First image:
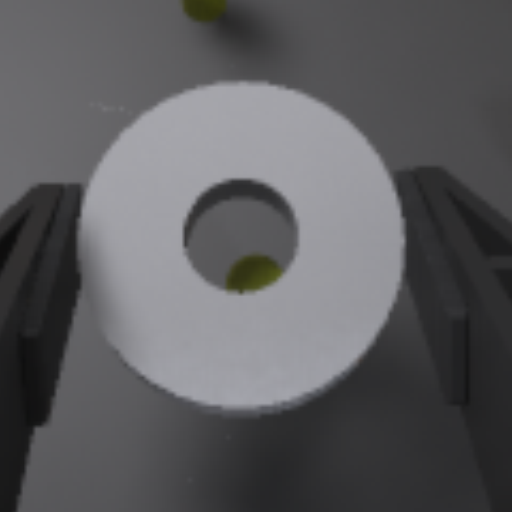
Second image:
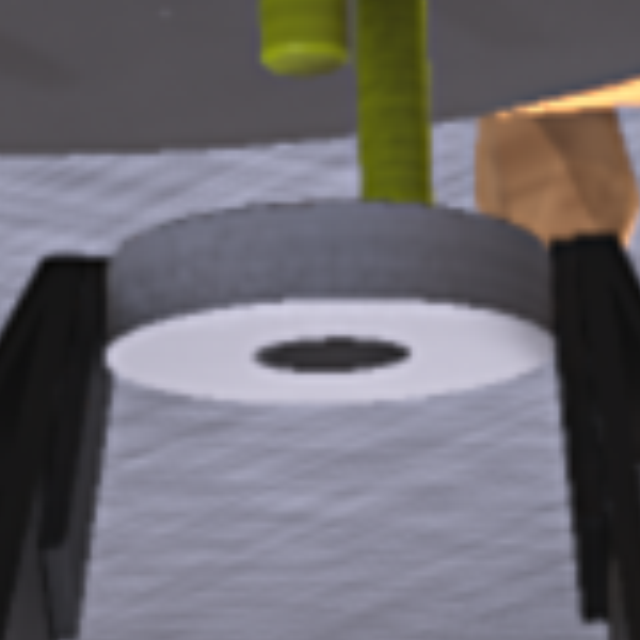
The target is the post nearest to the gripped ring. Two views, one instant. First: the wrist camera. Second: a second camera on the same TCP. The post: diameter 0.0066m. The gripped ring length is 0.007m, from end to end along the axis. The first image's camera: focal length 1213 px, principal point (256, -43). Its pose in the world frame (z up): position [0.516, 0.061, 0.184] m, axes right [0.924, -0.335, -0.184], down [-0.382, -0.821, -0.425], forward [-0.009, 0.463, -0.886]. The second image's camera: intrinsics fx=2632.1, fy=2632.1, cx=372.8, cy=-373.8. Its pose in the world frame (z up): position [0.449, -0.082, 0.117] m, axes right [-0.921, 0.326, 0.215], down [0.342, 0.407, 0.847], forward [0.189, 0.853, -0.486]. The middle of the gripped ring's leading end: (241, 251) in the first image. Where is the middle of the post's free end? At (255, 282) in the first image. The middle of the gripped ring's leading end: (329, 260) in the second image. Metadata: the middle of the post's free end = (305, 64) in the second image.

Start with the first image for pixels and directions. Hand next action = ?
It's lined up and straight, so push it straight on.
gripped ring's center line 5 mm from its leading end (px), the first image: (241, 239)
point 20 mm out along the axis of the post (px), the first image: (255, 236)
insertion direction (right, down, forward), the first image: [0.00, 0.46, 0.89]
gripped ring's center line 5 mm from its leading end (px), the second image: (330, 332)
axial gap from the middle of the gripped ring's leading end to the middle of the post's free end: 15 mm
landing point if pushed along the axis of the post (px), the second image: (325, 63)
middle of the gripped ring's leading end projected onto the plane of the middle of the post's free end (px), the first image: (242, 283)
